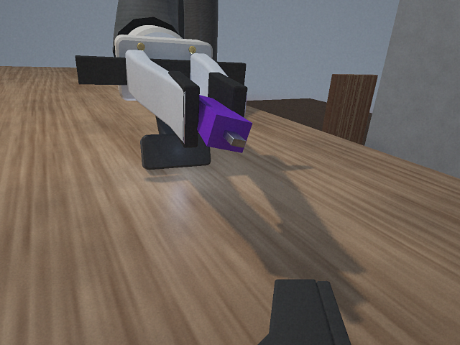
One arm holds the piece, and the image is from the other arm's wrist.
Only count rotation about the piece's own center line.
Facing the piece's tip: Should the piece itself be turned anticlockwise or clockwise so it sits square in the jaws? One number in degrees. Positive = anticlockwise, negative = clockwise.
14
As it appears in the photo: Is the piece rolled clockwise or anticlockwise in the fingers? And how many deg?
14° clockwise
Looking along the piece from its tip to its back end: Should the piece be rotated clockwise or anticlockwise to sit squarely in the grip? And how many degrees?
14° anticlockwise
